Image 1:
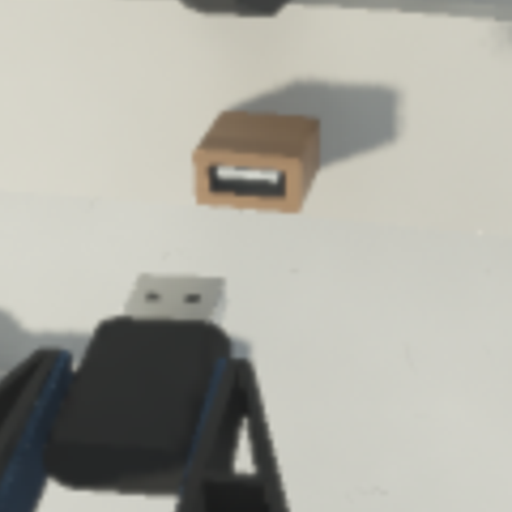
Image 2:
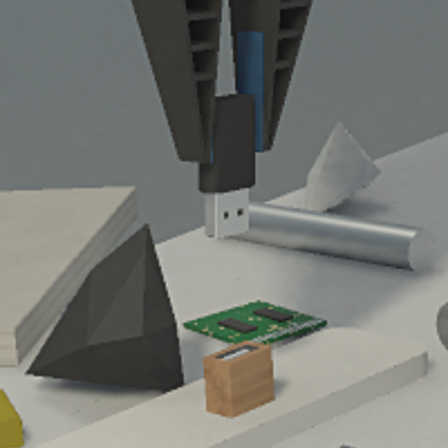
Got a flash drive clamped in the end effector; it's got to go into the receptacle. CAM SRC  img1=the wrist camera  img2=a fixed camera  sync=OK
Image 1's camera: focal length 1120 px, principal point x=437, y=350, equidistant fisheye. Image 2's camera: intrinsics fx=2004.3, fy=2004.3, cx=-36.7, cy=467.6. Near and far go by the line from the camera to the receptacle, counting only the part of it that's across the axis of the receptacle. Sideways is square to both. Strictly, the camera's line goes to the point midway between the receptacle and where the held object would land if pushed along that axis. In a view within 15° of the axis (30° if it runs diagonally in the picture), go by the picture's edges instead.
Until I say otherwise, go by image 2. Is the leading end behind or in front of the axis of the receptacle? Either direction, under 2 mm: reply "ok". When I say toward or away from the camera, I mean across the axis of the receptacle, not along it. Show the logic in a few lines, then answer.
Image 2: leading end at x=226, y=234, receptacle at x=237, y=352
Image 1: leading end at x=183, y=288, receptacle at x=246, y=181
Let g be the gap along the axis, d the offset away from image 2's camera, and s the offset to the right in image 2
s ≈ -0.7 mm
In image 2 it looks 31.5 mm out along the axis: 0.95 g + 0.32 d = 31.5
In image 1 it looks 16.5 mm out along the axis: 0.52 g - 0.81 d + 0.25 s = 16.5
Solving: g = 33.0 mm, d = 0.6 mm
=> ok
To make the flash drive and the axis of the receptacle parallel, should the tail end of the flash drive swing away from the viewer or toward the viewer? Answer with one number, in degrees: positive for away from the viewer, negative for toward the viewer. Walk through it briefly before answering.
If it were straight, the flash drive would be seen about 75° from end-on
It's seen about 79° from end-on
Its tail end leans 79 - 75 = 4° away from the viewer, so its leading end points toward the viewer
=> -4
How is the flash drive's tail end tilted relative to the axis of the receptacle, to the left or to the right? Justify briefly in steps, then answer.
Leading end at x=226, y=234
30 mm back along its center line: x=226, y=120
If it were straight, that would be at x=219, y=122
The difference has a component of 7.4 px to the right
At about 3.87 px/mm, that's 7.4 / 3.87 = 1.9 mm
Its tail end leans asin(1.9 / 30) = 4° that way, so its leading end points to the left
=> right
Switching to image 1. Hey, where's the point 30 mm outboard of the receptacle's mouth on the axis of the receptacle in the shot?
x=189, y=283
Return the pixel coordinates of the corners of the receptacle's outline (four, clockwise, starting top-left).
x=207, y=164, x=285, y=170, x=285, y=199, x=208, y=193
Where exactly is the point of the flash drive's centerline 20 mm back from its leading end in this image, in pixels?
x=149, y=380
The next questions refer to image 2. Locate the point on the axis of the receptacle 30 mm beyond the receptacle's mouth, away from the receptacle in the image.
x=230, y=245
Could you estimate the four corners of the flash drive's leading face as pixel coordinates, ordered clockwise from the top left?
x=204, y=236, x=236, y=229, x=248, y=231, x=217, y=238
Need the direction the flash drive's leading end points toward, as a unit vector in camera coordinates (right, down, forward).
[0.04, 0.95, 0.31]
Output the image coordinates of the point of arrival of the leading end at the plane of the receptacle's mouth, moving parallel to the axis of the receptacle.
x=234, y=351
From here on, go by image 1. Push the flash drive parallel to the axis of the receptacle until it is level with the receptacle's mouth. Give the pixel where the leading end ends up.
x=246, y=175
